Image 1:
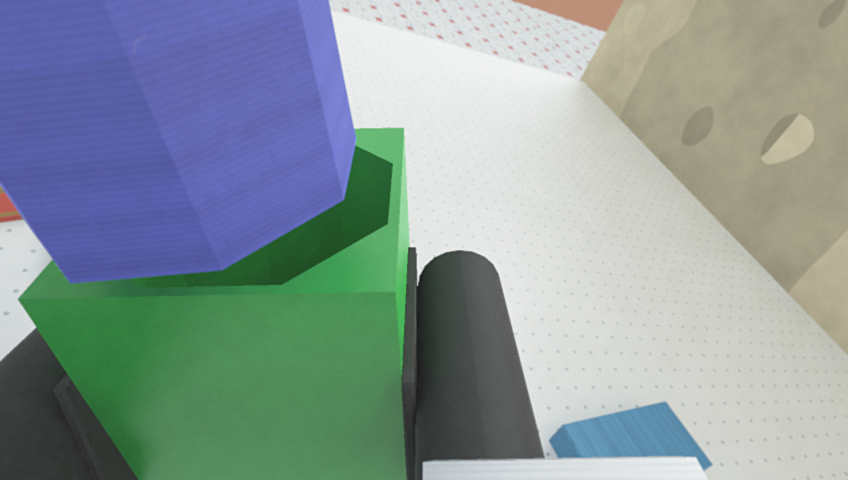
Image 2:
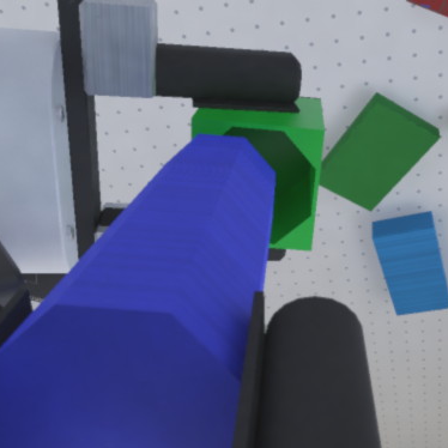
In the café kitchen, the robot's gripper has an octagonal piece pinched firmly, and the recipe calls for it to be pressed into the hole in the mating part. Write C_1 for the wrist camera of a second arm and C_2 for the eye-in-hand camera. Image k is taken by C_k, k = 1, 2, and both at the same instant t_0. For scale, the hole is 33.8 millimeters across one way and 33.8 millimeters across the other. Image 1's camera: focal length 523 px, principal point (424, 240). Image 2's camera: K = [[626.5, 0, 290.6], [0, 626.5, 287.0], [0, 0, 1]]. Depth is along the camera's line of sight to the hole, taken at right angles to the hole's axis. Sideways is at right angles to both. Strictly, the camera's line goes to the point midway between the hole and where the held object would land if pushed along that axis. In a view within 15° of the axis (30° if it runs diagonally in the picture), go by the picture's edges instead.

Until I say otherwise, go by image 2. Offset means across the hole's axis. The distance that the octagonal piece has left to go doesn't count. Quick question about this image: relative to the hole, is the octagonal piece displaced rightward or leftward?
It's displaced leftward.

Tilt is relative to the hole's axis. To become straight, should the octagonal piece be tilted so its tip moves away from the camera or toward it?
It should be tilted so its tip moves toward the camera.

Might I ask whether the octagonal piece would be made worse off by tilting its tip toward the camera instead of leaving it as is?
No

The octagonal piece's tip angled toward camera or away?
away
